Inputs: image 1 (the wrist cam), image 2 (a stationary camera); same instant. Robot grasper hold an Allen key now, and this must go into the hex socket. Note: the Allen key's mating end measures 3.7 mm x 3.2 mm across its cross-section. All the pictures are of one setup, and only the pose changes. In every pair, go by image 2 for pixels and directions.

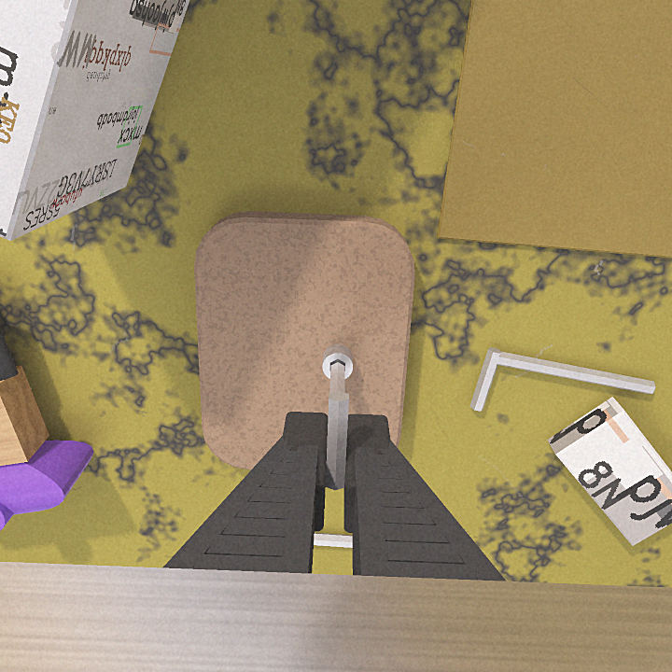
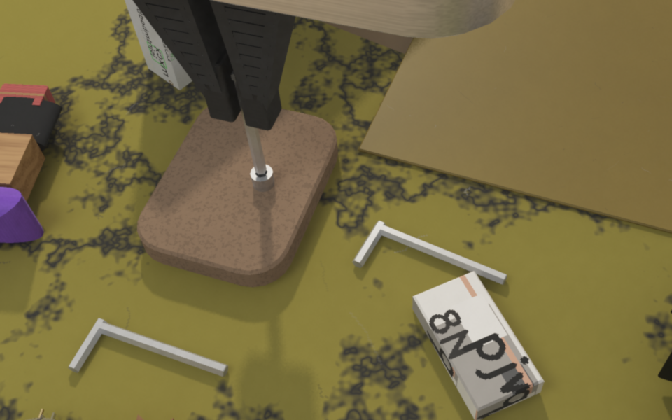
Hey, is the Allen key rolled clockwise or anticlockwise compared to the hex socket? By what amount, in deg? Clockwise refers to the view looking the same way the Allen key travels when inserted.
0 deg

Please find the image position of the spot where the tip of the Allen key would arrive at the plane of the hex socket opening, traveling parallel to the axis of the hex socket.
[261, 172]

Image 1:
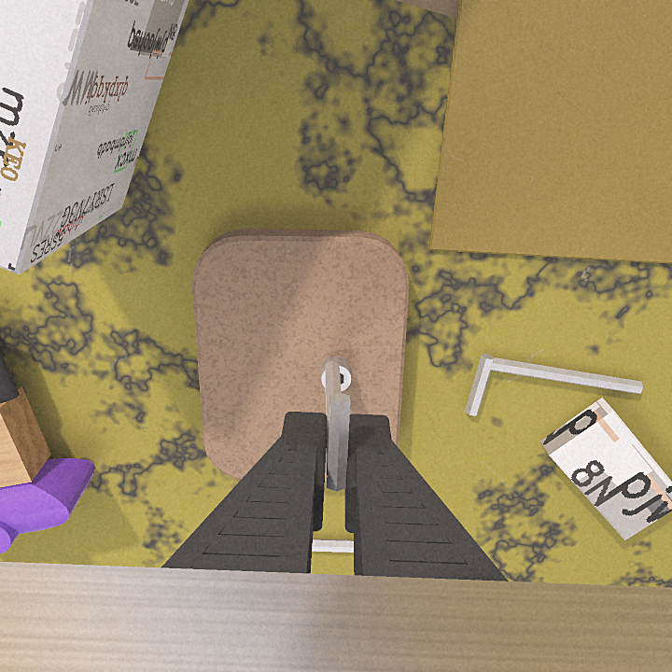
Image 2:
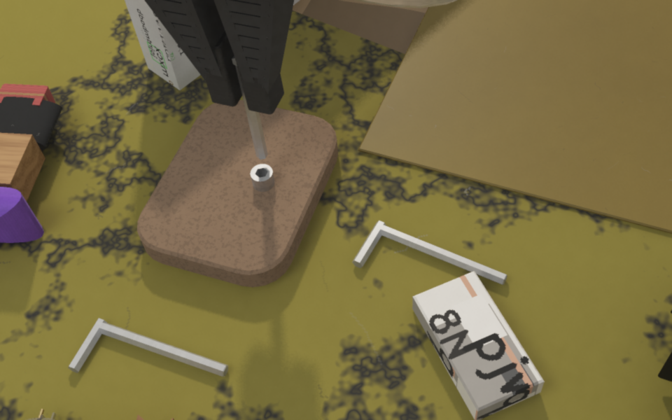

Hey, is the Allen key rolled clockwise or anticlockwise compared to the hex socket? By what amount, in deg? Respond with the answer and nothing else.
1 deg clockwise

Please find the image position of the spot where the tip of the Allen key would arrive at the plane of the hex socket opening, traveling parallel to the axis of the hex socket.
[263, 161]

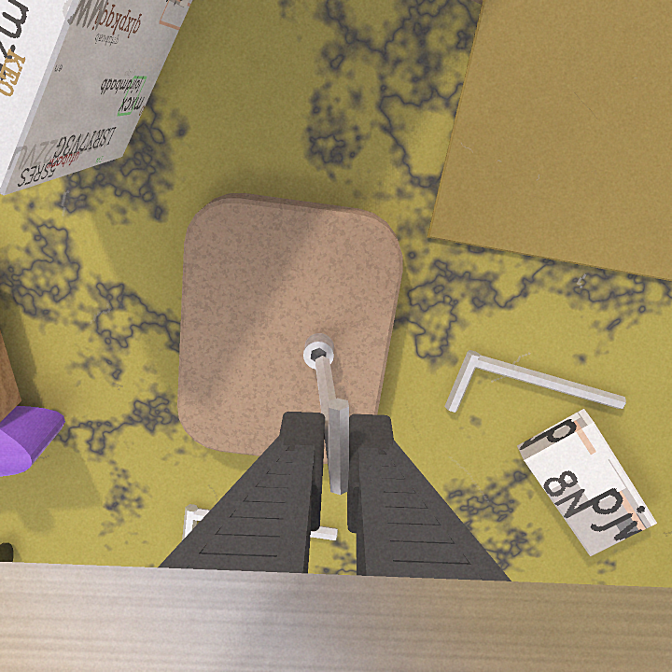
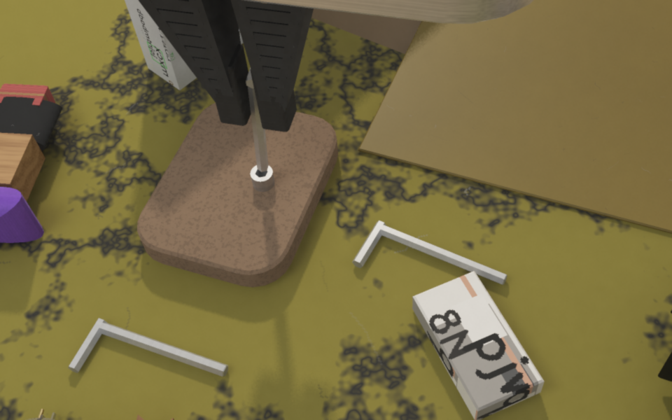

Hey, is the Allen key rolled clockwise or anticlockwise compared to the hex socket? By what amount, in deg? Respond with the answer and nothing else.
8 deg anticlockwise

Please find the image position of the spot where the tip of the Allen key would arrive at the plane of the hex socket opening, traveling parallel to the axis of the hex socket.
[264, 173]
